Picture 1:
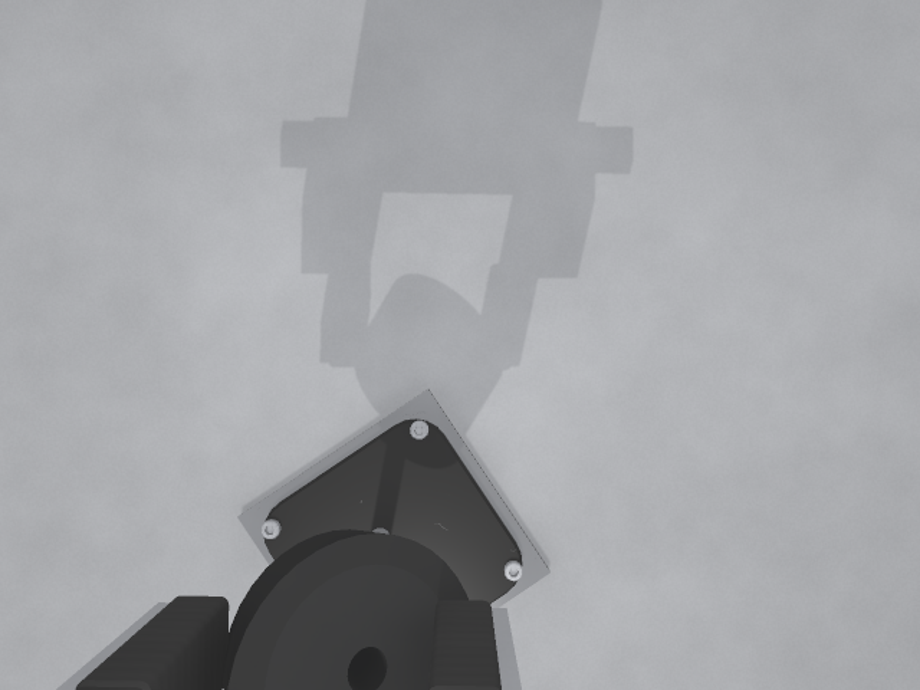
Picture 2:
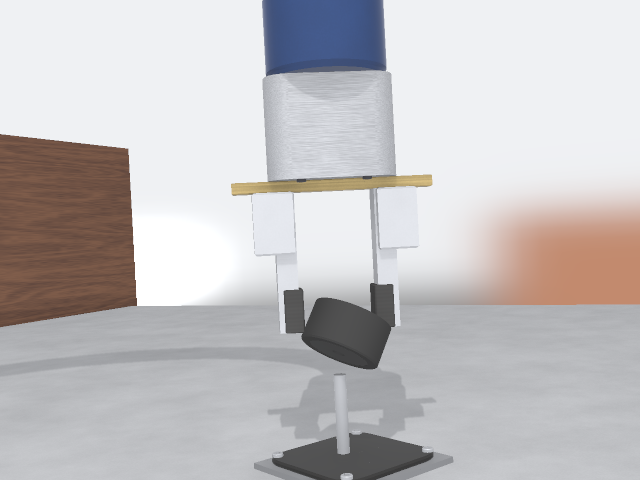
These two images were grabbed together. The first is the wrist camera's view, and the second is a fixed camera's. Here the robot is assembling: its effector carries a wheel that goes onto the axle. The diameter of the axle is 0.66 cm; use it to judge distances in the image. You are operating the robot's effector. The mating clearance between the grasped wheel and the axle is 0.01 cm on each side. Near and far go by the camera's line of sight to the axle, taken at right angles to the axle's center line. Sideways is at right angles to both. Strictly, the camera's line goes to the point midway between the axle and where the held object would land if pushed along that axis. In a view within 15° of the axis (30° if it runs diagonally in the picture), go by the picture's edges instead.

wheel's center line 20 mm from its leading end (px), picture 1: [364, 667]
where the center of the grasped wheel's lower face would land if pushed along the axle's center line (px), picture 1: [350, 610]
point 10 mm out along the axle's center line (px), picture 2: [338, 355]
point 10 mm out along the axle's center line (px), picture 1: [339, 636]
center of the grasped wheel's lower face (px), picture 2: [338, 353]
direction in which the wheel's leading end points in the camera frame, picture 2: [-0.37, 0.87, -0.32]
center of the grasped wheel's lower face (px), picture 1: [337, 639]
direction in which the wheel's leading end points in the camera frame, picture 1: [-0.45, 0.30, 0.84]
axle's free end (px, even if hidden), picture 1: [350, 609]
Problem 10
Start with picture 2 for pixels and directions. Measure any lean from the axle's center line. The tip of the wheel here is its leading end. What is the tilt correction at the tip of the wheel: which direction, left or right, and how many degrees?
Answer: Right, 24°
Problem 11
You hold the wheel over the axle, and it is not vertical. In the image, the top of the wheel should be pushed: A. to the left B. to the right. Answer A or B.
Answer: A
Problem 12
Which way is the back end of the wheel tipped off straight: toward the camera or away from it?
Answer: The back end is tipped away from the camera.
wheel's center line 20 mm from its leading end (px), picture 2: [352, 318]
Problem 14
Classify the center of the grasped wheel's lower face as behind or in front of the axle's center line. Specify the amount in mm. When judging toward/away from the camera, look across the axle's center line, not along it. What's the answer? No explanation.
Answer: 0 mm
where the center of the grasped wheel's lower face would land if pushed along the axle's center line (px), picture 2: [339, 374]
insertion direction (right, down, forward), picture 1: [0.00, 0.01, 1.00]
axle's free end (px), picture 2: [339, 374]
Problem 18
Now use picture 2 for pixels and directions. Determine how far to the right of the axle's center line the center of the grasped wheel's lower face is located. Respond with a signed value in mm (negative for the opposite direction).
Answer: 0
